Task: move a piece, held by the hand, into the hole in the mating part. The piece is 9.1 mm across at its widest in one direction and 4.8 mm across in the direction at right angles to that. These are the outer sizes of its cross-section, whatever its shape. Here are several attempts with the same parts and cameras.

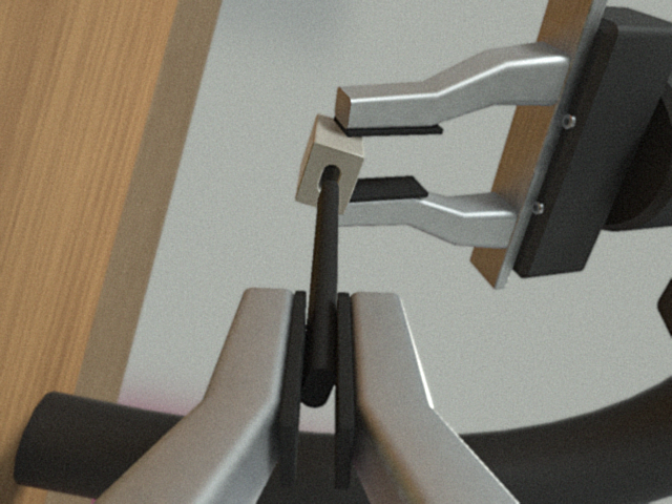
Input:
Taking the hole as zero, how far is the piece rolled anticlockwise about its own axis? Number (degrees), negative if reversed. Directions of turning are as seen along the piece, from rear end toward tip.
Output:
0
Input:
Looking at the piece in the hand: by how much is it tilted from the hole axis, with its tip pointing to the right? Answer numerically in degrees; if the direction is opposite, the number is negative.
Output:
0
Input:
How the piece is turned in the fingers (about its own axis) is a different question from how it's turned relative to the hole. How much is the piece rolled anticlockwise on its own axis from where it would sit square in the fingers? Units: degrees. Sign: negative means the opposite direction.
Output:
-16
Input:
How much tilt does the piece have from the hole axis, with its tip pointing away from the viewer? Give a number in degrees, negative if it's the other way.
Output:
0
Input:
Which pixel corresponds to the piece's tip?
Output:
[328, 194]
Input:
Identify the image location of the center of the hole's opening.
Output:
[329, 179]
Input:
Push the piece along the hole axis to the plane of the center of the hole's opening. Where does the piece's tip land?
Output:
[328, 179]

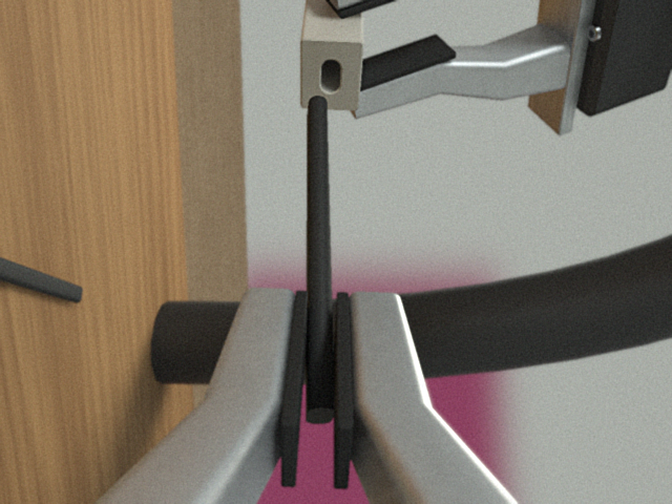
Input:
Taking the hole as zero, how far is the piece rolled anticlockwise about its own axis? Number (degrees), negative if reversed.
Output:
-5
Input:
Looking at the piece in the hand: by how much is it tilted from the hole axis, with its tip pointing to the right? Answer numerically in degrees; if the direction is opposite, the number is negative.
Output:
-3
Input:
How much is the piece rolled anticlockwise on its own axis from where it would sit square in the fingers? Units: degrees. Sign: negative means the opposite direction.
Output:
-5
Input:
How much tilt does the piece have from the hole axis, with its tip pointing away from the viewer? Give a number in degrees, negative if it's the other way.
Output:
-11
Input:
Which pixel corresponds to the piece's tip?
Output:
[316, 109]
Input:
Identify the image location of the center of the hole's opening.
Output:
[330, 76]
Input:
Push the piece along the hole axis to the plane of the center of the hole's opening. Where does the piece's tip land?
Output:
[318, 84]

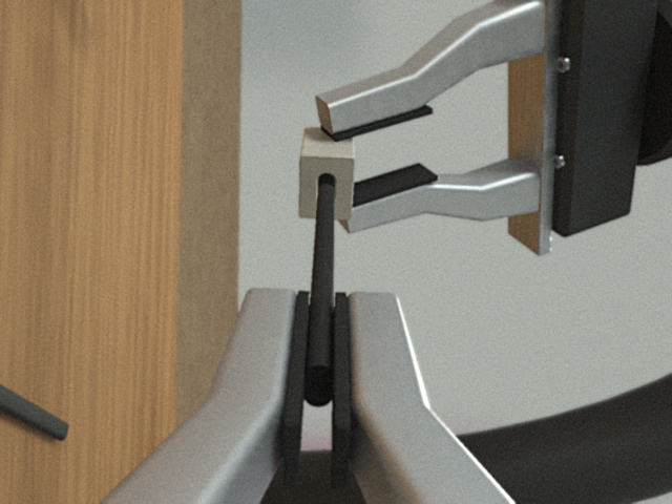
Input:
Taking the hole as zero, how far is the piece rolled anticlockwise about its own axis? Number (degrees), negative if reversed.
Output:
0
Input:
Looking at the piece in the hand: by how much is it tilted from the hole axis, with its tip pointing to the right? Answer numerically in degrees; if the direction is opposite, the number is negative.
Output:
0
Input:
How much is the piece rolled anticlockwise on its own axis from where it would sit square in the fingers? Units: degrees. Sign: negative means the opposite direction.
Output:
0
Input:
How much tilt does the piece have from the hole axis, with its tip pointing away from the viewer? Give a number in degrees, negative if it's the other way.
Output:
0
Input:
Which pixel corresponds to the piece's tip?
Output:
[325, 198]
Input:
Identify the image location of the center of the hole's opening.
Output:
[326, 188]
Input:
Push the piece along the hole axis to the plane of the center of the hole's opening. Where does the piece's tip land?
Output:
[326, 188]

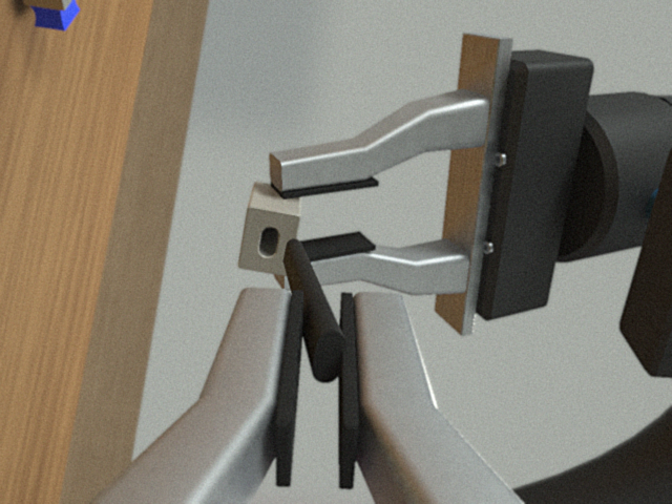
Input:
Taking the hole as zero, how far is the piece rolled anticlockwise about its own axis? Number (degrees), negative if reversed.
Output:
-1
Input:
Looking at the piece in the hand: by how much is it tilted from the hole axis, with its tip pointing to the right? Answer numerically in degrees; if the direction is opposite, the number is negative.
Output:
-4
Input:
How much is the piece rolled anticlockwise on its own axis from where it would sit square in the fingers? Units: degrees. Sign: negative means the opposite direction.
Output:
-9
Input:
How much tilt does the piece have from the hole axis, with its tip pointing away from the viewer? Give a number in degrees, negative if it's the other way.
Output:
10
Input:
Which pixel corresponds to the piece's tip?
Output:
[292, 253]
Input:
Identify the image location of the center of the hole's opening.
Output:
[268, 242]
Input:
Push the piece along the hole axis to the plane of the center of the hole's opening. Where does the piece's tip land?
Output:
[292, 247]

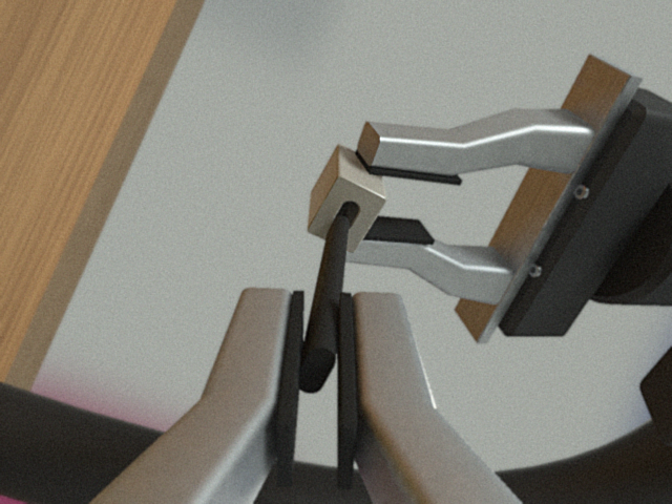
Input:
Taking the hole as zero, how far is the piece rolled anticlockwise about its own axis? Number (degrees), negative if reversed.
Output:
3
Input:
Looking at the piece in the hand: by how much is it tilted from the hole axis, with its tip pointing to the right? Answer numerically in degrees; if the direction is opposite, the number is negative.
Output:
3
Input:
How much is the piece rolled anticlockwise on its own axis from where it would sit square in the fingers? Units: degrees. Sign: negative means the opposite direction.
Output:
-23
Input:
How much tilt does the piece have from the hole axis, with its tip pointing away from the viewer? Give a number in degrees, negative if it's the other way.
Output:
9
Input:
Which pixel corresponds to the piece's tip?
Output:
[337, 230]
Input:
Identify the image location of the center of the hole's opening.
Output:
[346, 215]
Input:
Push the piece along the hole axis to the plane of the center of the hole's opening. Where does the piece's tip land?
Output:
[337, 228]

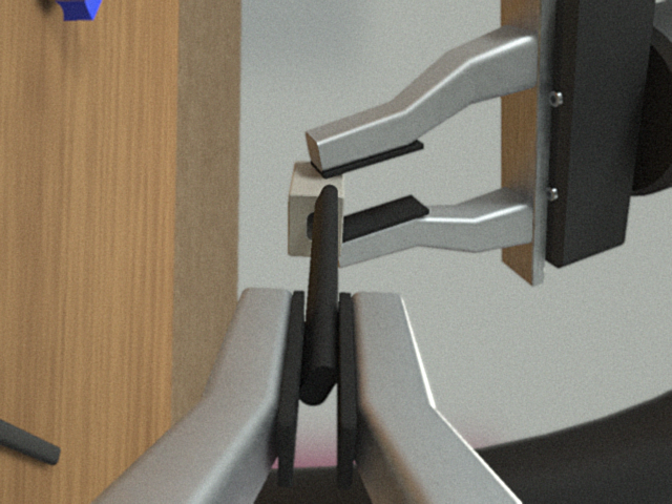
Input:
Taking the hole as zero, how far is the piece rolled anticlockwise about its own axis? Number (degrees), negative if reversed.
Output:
-24
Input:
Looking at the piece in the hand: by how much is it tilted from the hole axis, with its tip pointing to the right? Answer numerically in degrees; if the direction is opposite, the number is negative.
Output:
0
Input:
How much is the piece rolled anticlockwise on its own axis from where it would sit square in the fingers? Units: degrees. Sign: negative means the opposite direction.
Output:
-24
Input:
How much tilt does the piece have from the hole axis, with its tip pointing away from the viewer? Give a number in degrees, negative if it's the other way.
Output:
0
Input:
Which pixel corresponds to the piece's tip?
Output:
[326, 198]
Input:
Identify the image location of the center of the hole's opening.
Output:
[315, 227]
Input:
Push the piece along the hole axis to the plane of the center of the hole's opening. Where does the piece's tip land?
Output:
[326, 198]
